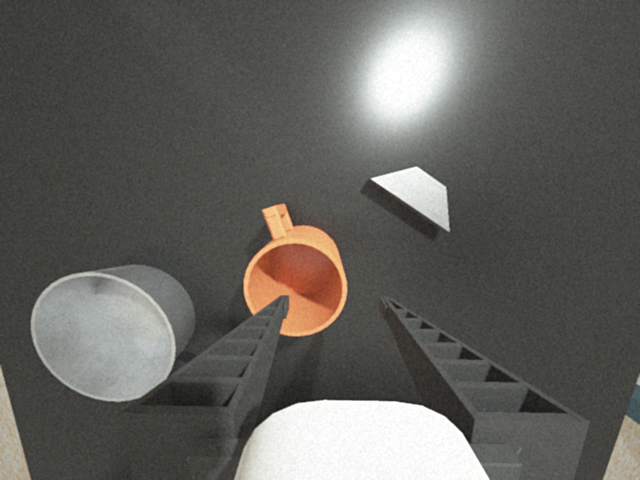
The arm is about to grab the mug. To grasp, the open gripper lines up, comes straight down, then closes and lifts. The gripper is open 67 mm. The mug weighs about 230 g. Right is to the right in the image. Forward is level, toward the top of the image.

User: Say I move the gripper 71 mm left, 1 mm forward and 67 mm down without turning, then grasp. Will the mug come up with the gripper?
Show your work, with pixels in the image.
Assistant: Open fingertips: [230, 270] and [294, 271]
Their height above the table: 36 mm
Way in: clear.
The fingers overlap it by 46 mm from their tips.
Width at the pads: 3 mm
Once gripped, the pads press on it head-on.
Weight: about 230 g
Center of mass: [298, 265], 40 mm horizontally from the middle of where it's gripped
The pads can hold that.
Answer: Yes.

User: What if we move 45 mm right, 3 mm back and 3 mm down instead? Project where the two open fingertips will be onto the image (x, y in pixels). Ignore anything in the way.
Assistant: [349, 304] and [437, 305]

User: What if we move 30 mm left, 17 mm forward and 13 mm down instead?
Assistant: [253, 273] and [338, 274]
